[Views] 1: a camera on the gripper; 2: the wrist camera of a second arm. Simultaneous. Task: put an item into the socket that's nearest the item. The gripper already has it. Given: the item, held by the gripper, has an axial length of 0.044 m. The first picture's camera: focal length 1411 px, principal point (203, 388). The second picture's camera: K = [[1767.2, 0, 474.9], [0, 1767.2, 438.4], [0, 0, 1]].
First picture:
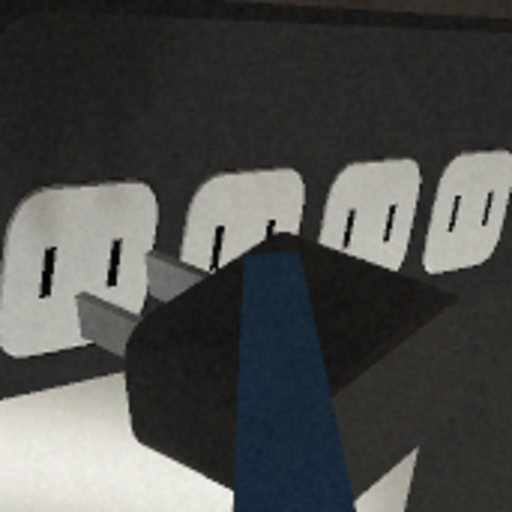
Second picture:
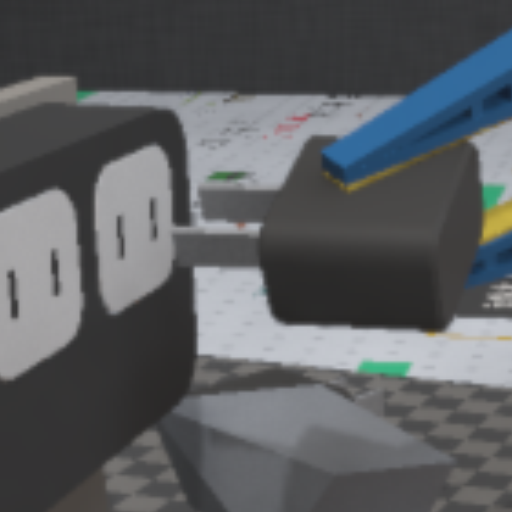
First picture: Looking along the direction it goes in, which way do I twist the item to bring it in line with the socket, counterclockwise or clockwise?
Twist it 20.4° clockwise.
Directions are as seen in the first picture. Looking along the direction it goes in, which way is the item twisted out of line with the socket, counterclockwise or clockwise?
It's twisted 20.4° counterclockwise out of line.
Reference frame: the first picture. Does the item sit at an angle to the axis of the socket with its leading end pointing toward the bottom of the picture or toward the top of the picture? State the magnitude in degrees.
0.9 deg up
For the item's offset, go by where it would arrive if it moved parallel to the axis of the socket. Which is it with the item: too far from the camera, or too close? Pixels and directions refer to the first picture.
Too close to the camera, 1 mm.
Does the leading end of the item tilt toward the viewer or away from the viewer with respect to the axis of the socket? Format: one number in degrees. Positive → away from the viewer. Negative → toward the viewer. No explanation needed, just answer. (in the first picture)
0.6
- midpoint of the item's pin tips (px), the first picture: (115, 291)
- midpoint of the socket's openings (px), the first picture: (81, 267)
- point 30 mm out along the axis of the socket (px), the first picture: (254, 337)
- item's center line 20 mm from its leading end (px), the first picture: (230, 341)
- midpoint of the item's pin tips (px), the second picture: (187, 223)
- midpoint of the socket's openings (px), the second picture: (137, 228)
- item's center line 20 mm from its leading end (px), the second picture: (309, 228)
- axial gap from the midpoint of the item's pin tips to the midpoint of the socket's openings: 8 mm
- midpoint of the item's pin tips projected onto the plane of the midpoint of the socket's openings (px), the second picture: (140, 221)
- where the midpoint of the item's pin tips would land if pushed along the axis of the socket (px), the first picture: (73, 274)
